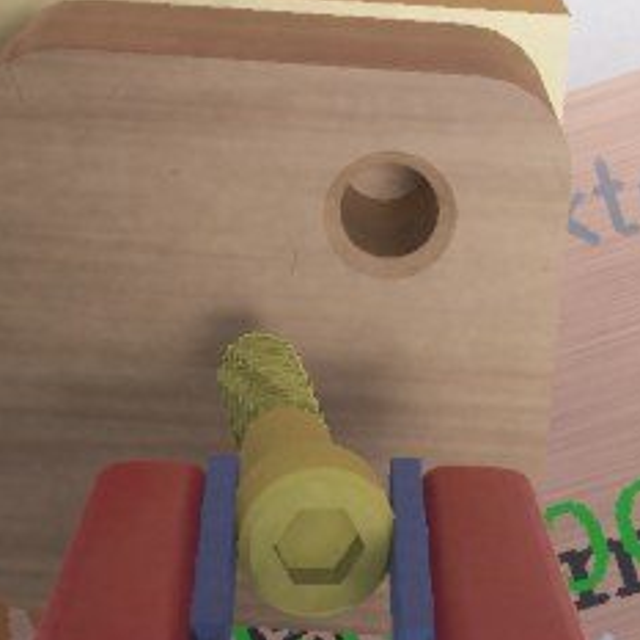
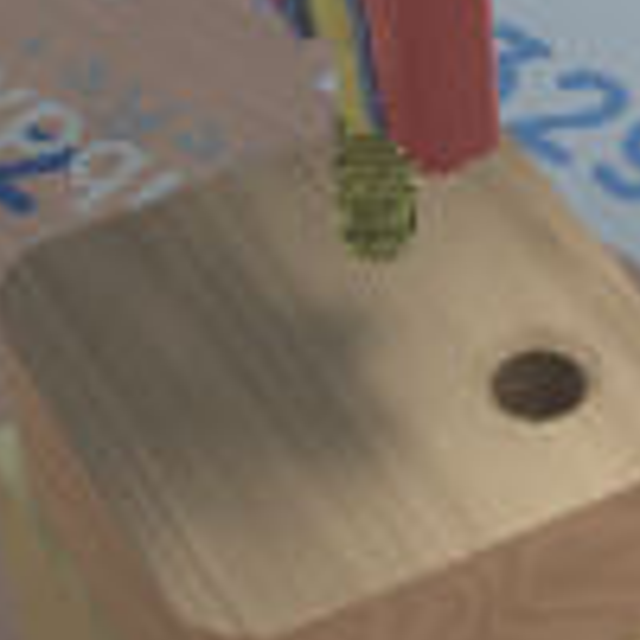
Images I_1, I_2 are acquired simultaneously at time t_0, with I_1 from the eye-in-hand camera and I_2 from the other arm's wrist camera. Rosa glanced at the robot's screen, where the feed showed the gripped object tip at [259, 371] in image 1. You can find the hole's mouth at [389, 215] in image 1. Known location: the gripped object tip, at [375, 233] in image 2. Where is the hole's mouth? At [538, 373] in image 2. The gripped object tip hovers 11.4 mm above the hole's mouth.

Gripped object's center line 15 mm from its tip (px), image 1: [287, 453]
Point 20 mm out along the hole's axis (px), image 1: [397, 301]
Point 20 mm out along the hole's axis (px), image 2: [531, 179]
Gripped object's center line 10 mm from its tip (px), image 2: [377, 145]
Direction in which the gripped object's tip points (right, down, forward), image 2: [-0.07, 0.57, 0.82]
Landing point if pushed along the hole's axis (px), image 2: [383, 341]
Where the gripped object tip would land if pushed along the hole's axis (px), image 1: [263, 318]
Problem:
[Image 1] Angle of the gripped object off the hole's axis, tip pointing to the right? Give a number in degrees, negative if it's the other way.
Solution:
-8
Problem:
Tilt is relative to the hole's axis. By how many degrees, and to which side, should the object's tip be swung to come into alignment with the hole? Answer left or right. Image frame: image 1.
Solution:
8 degrees, right
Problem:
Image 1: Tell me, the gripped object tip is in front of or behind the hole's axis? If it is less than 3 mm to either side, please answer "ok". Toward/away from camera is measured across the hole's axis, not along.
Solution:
Behind
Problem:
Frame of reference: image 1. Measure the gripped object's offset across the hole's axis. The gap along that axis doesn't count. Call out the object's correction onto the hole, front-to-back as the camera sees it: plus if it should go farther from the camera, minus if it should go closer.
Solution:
-7.9 mm
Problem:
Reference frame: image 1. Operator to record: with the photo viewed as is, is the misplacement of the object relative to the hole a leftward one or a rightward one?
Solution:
Leftward
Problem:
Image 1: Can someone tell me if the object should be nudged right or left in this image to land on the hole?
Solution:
It should be nudged right.
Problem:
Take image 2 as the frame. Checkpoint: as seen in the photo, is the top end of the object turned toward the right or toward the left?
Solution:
right
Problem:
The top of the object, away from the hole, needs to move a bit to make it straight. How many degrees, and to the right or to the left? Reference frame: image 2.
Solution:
4° to the left
